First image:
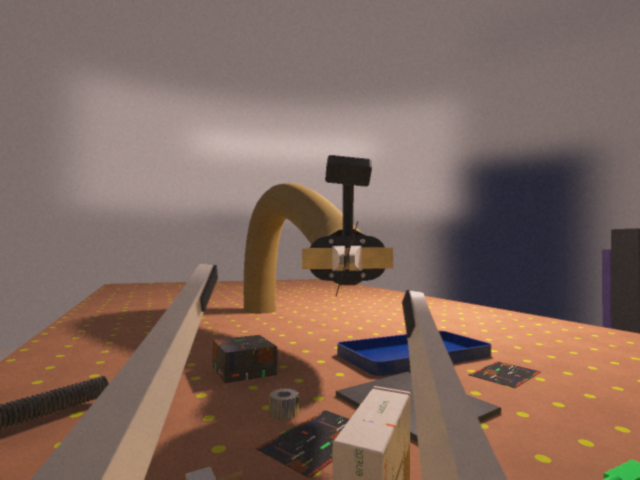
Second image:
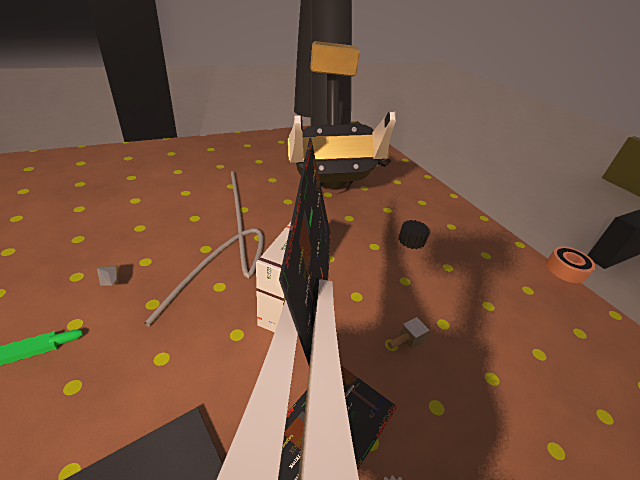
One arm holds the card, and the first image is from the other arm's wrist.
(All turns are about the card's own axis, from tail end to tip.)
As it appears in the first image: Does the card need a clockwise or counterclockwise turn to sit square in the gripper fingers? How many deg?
counterclockwise, 17°
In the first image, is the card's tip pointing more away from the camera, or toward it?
toward
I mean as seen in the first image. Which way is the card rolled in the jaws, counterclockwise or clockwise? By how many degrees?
clockwise, 17°
